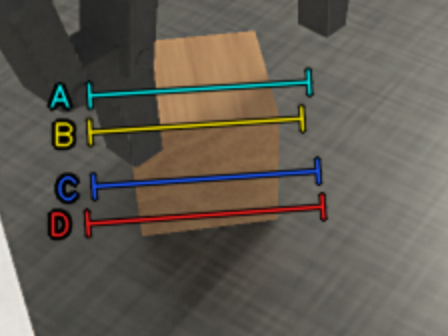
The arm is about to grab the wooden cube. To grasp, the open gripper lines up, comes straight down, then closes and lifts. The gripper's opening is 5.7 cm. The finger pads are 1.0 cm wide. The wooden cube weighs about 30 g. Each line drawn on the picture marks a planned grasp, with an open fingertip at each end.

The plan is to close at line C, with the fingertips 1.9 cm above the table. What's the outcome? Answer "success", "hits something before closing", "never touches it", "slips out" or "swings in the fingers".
success
